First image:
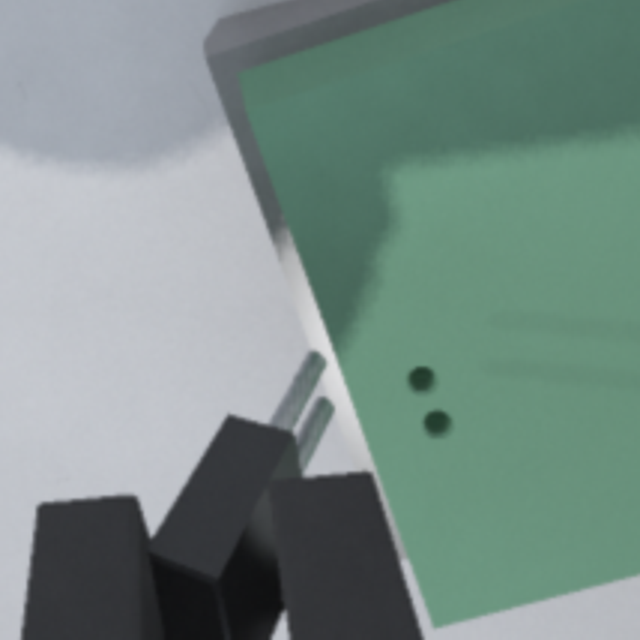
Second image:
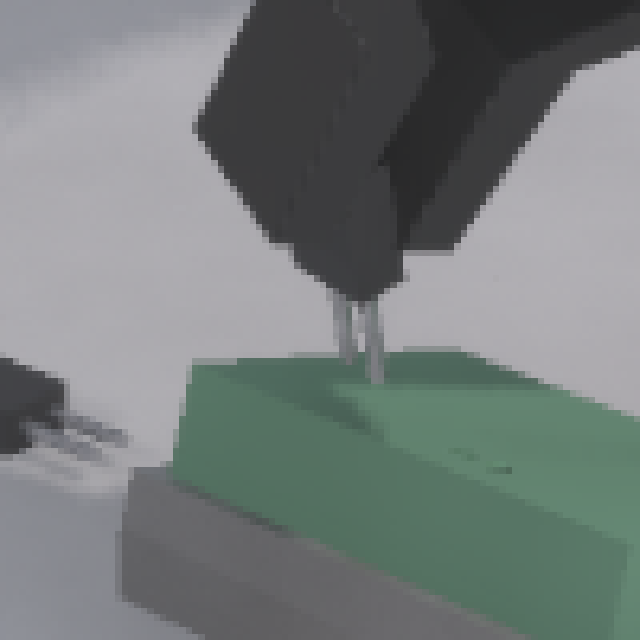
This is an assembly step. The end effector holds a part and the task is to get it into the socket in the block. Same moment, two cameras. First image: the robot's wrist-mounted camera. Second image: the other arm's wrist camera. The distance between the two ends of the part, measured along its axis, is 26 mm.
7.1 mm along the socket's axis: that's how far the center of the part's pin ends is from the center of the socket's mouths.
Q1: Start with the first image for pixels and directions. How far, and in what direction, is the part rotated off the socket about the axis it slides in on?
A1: 11.0 degrees clockwise
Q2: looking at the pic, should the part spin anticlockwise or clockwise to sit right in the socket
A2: anticlockwise
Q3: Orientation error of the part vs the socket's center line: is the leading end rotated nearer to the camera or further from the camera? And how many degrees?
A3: Nearer, 0.9°
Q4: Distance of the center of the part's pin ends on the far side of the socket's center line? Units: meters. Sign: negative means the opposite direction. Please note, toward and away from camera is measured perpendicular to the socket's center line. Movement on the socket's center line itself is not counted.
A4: -0.010
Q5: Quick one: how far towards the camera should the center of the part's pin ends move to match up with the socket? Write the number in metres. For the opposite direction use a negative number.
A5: -0.010
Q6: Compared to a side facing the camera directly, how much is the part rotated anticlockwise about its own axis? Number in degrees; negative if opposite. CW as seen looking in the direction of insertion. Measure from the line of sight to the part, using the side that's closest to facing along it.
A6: 28.8
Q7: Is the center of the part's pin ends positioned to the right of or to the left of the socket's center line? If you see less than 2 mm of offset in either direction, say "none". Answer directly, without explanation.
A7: Left
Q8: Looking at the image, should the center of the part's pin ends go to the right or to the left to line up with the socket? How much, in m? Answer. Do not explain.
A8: Right, 0.010 m
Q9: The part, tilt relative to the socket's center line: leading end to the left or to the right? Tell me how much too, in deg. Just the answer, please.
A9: Right, 30.5°
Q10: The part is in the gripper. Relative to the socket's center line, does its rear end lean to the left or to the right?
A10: Left
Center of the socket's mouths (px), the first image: (430, 402)
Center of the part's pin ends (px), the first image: (320, 382)
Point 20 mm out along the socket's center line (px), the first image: (495, 559)
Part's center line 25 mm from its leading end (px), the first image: (200, 612)
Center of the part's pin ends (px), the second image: (365, 367)
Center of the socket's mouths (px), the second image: (479, 459)
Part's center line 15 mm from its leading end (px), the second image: (345, 247)
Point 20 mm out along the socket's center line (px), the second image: (519, 272)
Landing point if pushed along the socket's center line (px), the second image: (351, 433)
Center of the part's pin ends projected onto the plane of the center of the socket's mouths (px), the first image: (310, 339)
